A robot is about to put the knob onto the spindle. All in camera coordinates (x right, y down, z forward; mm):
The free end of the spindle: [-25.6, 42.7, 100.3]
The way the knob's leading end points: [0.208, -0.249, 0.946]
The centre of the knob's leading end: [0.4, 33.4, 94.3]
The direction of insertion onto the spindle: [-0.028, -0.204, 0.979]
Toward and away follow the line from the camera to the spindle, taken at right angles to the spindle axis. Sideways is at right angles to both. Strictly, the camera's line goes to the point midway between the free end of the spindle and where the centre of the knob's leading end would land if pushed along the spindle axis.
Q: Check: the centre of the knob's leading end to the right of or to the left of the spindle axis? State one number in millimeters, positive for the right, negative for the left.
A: 23.7
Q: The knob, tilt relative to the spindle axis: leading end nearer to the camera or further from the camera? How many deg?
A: 5° nearer
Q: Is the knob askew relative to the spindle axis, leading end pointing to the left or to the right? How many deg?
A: 13° right
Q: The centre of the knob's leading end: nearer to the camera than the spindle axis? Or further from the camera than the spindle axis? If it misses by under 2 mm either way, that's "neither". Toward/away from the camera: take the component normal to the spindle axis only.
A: nearer
